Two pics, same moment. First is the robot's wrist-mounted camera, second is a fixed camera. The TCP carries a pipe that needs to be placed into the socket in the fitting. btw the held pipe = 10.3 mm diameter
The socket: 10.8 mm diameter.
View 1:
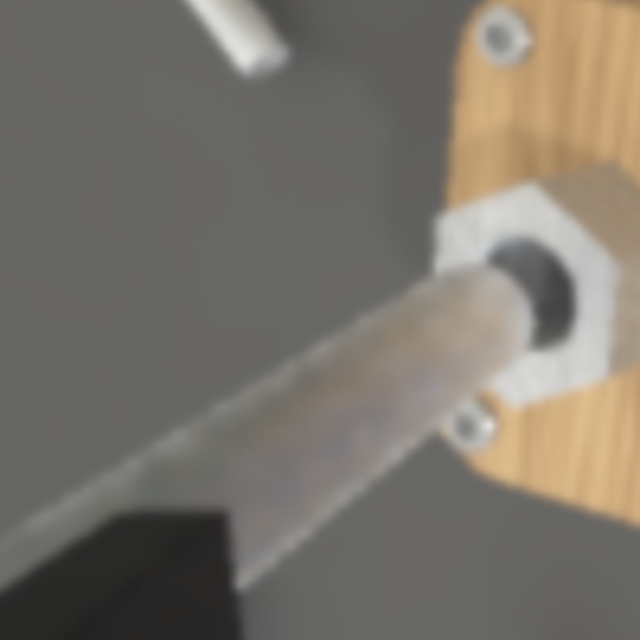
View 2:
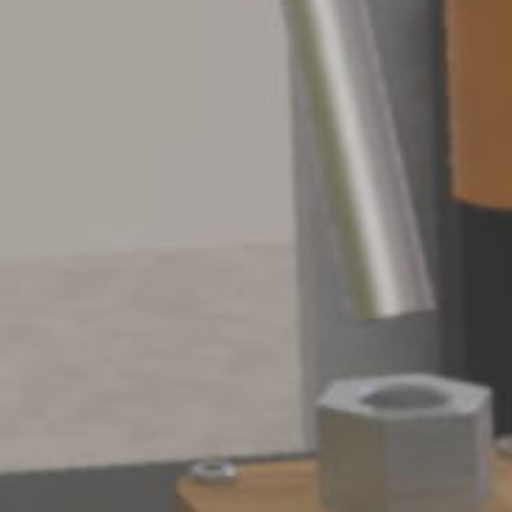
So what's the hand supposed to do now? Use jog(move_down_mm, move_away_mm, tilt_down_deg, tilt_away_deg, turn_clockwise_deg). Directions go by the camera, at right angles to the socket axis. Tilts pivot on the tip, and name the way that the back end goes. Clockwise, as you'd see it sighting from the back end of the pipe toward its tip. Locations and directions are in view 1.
jog(-0.5, 1.7, -6, 19, 0)
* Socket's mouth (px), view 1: (522, 296)
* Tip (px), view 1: (473, 320)
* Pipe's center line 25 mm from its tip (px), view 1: (373, 392)
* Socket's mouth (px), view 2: (403, 396)
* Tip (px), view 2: (392, 317)
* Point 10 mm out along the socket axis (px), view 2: (400, 317)
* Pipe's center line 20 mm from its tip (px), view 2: (357, 158)
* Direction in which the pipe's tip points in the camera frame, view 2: [0.16, 0.96, -0.22]
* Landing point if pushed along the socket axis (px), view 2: (395, 393)
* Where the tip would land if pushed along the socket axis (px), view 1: (539, 296)
